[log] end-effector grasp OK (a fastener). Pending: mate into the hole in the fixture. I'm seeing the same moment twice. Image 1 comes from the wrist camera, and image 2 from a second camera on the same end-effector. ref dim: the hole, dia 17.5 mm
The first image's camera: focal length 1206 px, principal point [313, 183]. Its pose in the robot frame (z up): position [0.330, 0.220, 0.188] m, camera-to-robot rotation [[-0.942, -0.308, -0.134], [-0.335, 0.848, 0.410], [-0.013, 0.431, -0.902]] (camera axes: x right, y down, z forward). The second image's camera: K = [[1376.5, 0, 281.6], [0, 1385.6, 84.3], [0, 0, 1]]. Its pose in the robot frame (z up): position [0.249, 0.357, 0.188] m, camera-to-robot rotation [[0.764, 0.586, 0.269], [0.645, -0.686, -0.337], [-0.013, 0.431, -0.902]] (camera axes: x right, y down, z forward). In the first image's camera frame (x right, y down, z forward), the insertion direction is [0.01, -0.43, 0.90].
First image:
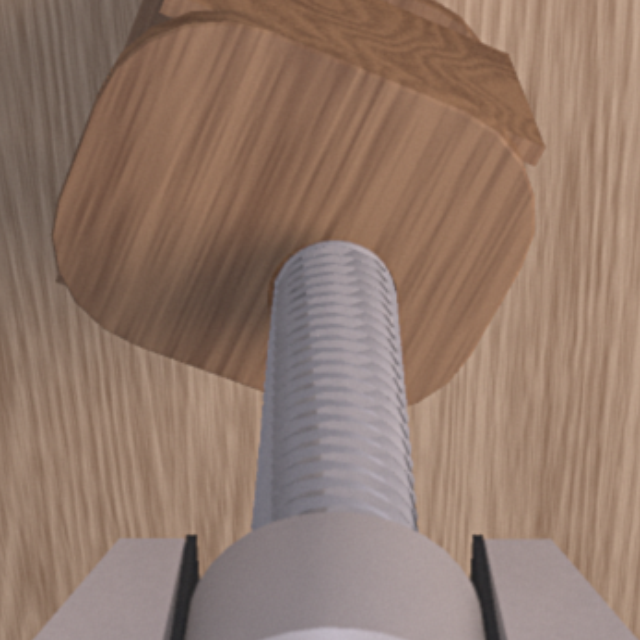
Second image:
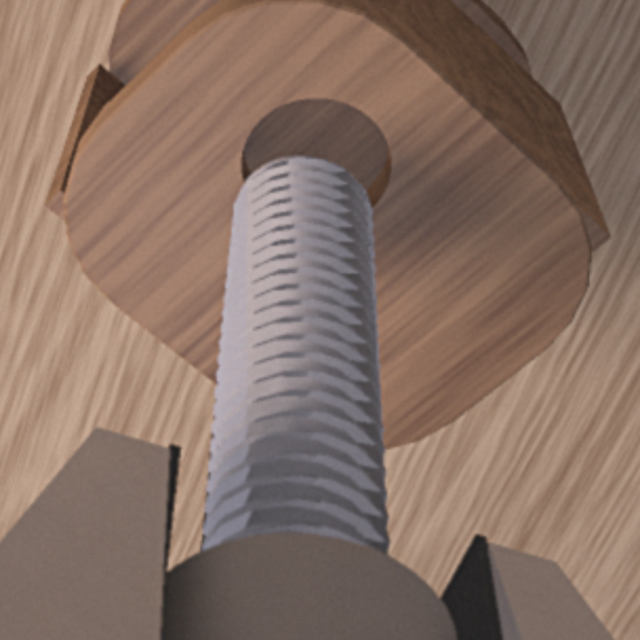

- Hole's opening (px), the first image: [332, 297]
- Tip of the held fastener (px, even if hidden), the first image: [334, 292]
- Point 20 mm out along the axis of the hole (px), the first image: [332, 383]
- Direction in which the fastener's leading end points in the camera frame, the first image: [0.02, -0.39, 0.92]
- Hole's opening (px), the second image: [316, 166]
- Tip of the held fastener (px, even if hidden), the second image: [302, 210]
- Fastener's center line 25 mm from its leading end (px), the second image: [299, 351]
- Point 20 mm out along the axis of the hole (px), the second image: [318, 260]
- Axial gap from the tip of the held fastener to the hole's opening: 4.6 mm
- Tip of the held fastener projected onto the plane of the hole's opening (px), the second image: [302, 190]
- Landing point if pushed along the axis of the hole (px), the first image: [334, 274]

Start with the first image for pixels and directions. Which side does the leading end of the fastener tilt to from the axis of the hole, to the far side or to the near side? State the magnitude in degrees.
Far side, 3°

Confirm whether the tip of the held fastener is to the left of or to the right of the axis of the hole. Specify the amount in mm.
Right, 0.3 mm

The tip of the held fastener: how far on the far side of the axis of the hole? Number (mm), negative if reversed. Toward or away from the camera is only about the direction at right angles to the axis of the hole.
-3.6

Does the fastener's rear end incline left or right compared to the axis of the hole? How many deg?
0°

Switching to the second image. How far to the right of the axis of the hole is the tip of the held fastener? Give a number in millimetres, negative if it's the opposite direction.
-1.6

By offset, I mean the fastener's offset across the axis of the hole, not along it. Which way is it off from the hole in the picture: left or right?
Left
